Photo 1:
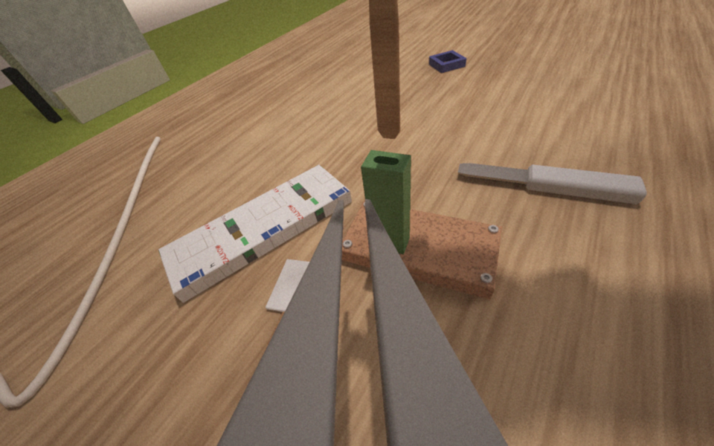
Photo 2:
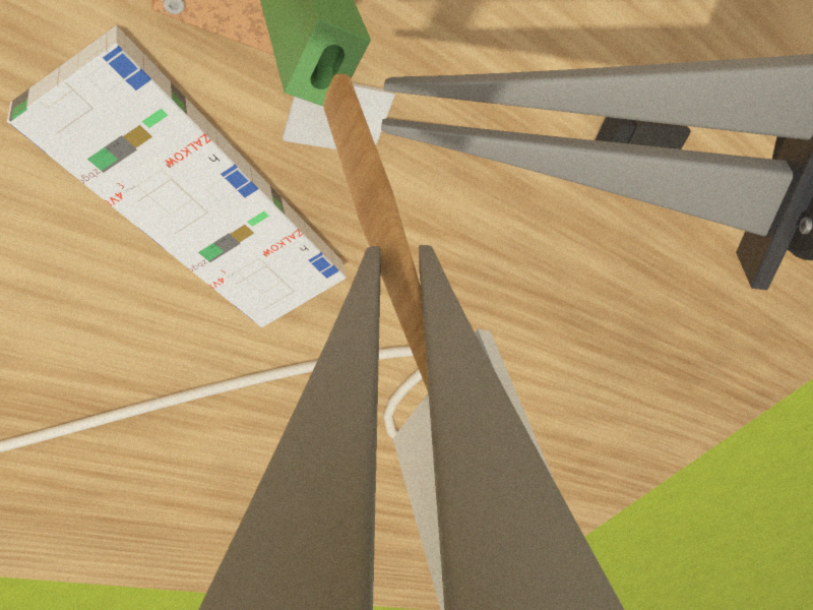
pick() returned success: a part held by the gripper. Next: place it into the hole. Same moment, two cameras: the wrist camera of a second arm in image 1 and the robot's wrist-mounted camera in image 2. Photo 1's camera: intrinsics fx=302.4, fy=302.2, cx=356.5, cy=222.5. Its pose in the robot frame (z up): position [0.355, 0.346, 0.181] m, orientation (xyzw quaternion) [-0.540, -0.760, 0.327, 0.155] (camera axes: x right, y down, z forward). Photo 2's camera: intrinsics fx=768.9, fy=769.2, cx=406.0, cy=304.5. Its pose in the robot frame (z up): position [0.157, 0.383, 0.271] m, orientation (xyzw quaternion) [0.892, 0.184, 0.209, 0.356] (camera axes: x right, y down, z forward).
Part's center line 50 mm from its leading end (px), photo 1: (383, 20)
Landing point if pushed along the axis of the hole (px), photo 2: (325, 59)
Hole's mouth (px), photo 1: (386, 160)
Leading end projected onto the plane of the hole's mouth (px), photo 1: (390, 159)
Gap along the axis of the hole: 13.2 mm

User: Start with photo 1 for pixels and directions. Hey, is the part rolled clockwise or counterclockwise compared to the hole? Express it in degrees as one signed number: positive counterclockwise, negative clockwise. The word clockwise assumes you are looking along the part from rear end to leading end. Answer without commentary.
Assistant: 1
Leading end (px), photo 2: (334, 85)
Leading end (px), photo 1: (389, 137)
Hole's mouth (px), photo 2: (327, 67)

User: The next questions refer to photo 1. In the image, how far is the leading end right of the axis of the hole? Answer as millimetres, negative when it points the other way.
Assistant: 2.2

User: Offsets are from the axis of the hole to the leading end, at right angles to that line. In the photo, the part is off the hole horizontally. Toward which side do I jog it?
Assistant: The left side
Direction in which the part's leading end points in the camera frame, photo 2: [-0.24, -0.71, 0.66]

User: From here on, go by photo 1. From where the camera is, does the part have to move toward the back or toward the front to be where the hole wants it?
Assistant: front

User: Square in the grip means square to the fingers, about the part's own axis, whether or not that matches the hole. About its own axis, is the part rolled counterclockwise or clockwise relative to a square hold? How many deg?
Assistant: Clockwise, 29°
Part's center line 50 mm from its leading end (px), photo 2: (376, 208)
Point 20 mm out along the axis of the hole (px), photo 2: (341, 107)

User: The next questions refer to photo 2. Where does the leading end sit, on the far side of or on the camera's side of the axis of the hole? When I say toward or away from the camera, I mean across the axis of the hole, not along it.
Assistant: Camera's side

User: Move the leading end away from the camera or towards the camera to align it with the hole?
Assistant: Away
